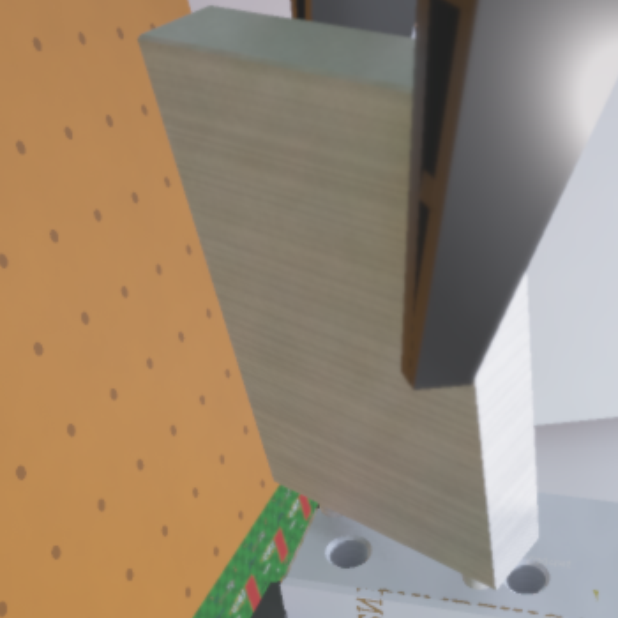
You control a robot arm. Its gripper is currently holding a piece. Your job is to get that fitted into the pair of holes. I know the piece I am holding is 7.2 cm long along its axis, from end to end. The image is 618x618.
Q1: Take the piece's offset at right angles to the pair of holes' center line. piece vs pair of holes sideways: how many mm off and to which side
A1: 4.3 mm, left

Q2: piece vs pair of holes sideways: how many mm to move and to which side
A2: 4.3 mm, right

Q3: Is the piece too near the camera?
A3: No

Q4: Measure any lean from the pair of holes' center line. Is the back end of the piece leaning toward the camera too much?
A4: Yes

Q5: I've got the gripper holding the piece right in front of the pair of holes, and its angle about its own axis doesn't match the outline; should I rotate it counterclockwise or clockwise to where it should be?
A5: Rotate it 24° counterclockwise.

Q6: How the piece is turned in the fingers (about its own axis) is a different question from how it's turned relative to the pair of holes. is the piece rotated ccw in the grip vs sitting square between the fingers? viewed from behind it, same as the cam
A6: yes

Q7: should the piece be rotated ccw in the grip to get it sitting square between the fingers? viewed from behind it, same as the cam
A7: no

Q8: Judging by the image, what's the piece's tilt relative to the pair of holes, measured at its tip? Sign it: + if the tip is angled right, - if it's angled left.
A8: 5°

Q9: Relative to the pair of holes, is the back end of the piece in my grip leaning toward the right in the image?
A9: No

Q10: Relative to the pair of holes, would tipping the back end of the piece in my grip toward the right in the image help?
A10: Yes
